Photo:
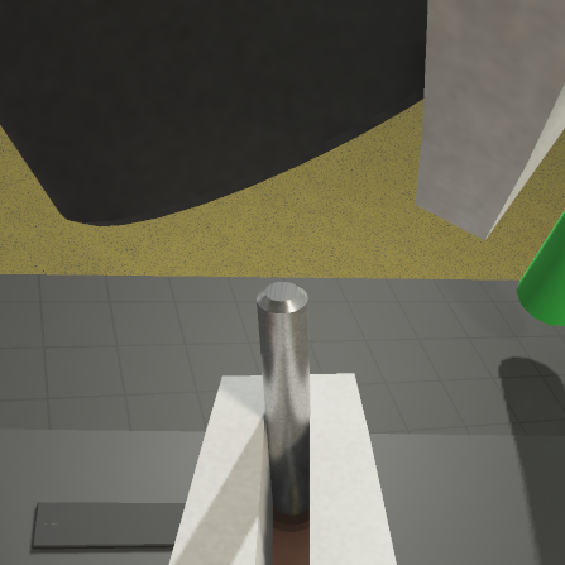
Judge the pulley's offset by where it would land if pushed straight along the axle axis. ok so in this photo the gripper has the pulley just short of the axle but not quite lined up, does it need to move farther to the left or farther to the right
farther to the left
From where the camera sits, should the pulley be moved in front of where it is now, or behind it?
behind
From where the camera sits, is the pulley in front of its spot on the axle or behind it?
in front
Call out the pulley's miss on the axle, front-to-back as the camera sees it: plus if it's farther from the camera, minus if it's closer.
-3.3 mm
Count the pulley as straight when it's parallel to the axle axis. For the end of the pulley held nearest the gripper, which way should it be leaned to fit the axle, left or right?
right
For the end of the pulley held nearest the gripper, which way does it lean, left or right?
left
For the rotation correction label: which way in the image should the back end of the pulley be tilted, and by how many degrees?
Right, 23°
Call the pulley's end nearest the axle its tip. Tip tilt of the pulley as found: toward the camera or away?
As found, the tip is tilted 9° toward the camera.
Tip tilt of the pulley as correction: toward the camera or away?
As correction, the tip should be tilted 9° away from the camera.
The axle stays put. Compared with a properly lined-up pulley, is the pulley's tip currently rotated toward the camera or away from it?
The tip is rotated 9° toward the camera.
